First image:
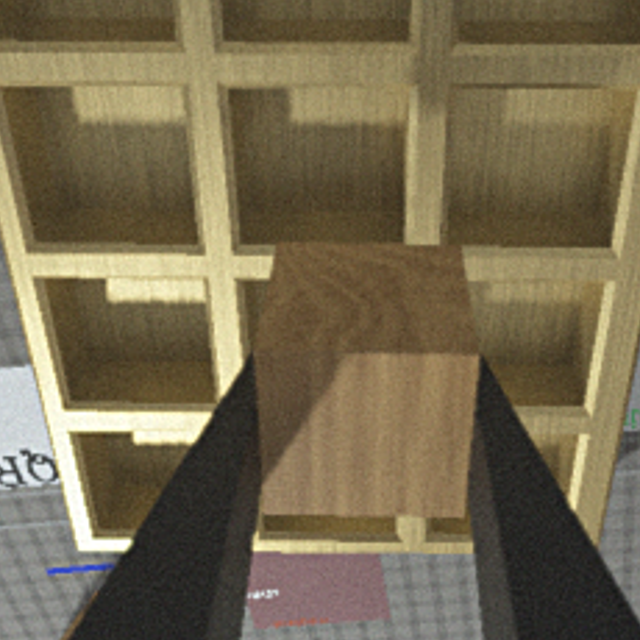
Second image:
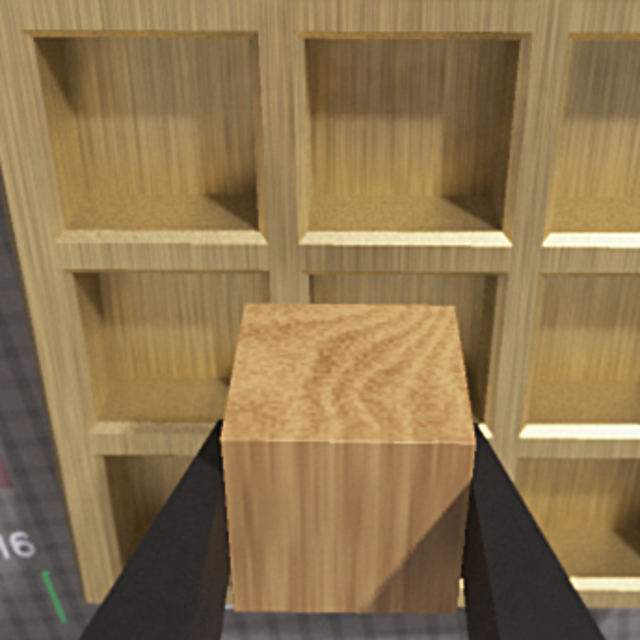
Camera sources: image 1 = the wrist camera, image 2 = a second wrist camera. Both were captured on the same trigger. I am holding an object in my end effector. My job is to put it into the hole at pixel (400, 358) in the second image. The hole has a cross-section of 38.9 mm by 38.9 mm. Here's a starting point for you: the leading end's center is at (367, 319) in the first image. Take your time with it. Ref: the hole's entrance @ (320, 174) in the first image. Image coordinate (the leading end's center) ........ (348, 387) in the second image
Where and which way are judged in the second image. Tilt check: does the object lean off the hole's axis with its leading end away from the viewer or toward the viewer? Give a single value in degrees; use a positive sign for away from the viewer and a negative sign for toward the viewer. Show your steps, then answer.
If it were straight, the object would be seen about 36° from end-on
It's seen about 37° from end-on
Its back end leans 37 - 36 = 1° away from the viewer, so its leading end points toward the viewer
Answer: -1
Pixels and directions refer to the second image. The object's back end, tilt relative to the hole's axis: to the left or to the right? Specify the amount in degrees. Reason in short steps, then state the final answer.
Leading end at (348, 387)
30 mm back along its center line: (347, 507)
If it were straight, that would be at (346, 504)
The difference has a component of 0.2 px to the right
At about 6.63 px/mm, that's 0.2 / 6.63 = 0.0 mm
Its back end leans asin(0.0 / 30) = 0° that way
Answer: 0°
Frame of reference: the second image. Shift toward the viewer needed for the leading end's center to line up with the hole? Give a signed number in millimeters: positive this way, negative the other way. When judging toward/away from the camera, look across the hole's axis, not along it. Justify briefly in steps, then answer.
The second image: leading end at (348, 387), hole at (400, 358)
The first image: leading end at (367, 319), hole at (320, 174)
Let g be the gap along the axis, d the offset away from the second image's camera, and s the offset to the right in the second image
s ≈ -10.3 mm
In the second image it looks 4.6 mm out along the axis: 0.56 g + 0.83 d + 0.04 s = 4.6
In the first image it looks 27.4 mm out along the axis: 0.43 g - 0.89 d + 0.17 s = 27.4
Solving: g = 33.5 mm, d = -16.6 mm
Answer: -16.6
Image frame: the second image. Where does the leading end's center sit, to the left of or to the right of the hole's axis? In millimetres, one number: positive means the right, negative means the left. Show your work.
Leading end at (348, 387), hole at (400, 358)
Gap along the axis ≈ 33.2 mm
Pushed straight in, it lands at (349, 292)
Its miss has a component of 49.1 px to the left
Scale that way ≈ 4.77 px/mm
Offset = 49.1 / 4.77 = 10.3 mm
Answer: -10.3
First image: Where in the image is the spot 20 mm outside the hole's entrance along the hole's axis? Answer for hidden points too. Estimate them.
(314, 216)
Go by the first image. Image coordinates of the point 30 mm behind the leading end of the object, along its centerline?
(365, 418)
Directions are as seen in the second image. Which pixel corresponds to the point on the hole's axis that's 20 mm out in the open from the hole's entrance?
(404, 415)
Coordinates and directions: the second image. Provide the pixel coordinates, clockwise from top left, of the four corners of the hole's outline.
(308, 278), (499, 279), (484, 430), (311, 428)
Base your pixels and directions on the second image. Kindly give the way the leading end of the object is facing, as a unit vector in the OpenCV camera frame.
[0.01, -0.54, 0.84]
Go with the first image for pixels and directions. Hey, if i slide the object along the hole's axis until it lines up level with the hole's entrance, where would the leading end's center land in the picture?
(369, 237)
